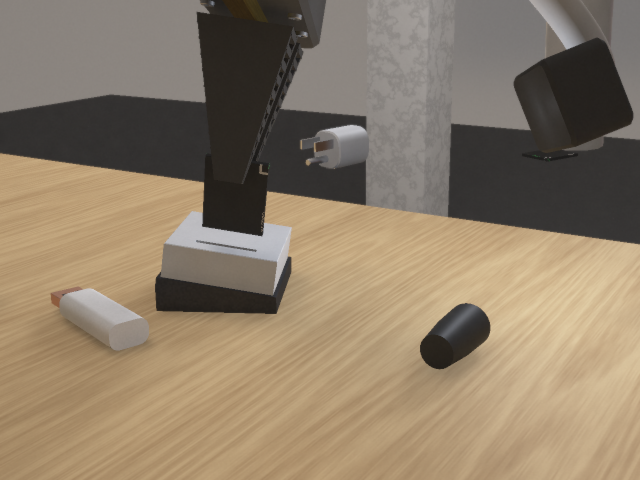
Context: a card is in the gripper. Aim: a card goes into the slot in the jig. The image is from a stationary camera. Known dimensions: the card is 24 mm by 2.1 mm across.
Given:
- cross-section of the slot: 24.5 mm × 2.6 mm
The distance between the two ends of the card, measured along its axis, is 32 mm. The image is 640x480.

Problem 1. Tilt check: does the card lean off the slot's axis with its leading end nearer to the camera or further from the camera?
further
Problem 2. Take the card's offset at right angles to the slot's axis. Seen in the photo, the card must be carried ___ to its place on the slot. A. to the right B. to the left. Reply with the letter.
B
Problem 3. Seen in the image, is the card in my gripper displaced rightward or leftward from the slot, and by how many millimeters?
Rightward, 1.9 mm
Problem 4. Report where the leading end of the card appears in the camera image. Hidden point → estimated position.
(232, 230)
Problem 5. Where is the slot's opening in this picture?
(226, 245)
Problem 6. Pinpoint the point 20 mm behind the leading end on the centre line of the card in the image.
(235, 186)
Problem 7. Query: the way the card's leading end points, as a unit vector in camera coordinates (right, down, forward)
[-0.11, 0.82, 0.56]
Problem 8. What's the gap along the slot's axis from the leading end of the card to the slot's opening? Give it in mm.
6.8 mm
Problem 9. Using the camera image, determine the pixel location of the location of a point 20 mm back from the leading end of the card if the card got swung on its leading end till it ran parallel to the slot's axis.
(238, 181)
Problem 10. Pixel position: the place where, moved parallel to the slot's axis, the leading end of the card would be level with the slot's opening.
(230, 246)
